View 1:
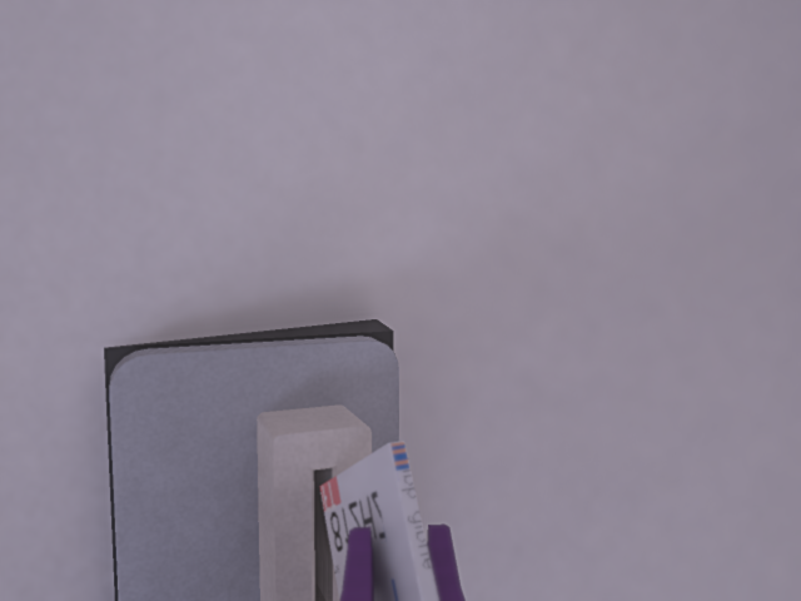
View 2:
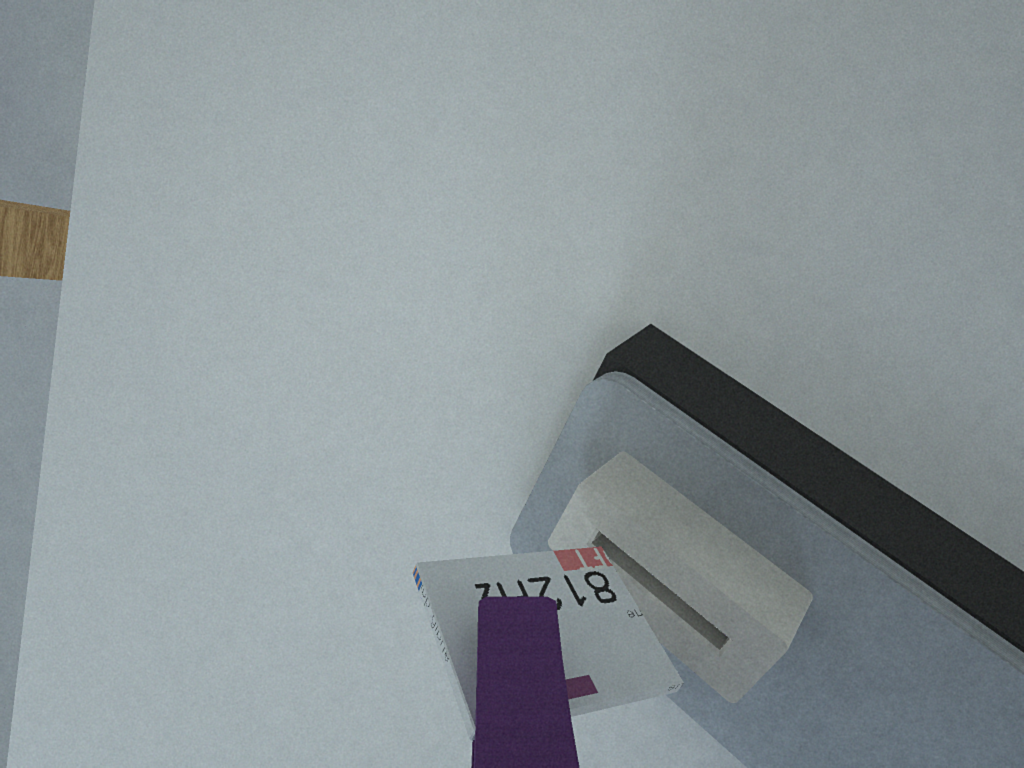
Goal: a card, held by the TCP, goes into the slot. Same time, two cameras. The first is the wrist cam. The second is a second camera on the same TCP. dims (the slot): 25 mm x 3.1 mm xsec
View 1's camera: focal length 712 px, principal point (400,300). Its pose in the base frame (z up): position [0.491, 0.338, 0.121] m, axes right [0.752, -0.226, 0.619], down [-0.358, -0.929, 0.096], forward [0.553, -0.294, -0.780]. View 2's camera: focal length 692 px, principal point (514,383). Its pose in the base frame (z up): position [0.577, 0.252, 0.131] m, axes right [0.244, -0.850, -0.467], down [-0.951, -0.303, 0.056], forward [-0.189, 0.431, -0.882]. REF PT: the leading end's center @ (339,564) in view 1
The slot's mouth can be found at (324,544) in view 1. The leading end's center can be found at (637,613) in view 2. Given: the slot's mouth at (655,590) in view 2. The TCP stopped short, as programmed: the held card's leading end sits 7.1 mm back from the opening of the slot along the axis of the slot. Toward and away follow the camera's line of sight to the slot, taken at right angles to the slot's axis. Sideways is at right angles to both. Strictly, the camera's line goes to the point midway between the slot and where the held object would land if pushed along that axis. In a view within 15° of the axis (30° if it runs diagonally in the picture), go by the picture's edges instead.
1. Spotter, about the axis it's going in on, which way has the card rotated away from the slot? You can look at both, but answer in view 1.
Counterclockwise
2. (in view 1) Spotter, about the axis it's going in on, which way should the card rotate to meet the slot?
Clockwise
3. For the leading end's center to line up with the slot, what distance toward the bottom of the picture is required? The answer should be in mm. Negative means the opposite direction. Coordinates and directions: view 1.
-0.1
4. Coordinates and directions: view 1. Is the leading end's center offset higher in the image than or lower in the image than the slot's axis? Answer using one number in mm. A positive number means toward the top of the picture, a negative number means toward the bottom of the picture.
-0.1
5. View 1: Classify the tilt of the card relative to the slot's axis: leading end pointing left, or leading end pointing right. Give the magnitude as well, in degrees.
2° left
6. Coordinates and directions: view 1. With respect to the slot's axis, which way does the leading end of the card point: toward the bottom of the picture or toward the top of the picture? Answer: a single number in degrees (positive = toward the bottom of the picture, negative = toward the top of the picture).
29
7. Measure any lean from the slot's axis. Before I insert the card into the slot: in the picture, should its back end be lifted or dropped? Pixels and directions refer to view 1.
Dropped
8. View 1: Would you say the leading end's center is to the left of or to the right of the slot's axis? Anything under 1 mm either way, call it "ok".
ok
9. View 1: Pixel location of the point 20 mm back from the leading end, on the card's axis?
(383,553)
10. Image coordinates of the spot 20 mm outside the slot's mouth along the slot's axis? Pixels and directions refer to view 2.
(591,666)
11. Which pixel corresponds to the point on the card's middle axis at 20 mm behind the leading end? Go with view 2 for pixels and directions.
(522,631)
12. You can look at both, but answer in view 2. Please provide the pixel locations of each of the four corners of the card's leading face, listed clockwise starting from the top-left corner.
(602,546), (685,682), (678,691), (597,555)
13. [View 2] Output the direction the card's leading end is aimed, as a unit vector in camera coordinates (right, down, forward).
[0.86, 0.05, 0.51]
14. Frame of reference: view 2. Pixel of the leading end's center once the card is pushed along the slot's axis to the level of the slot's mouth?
(657,589)
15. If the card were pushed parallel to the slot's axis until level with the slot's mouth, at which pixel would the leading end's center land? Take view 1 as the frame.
(327,544)
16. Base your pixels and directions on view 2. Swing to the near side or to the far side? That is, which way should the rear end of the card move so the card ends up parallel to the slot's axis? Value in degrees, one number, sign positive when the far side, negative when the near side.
0
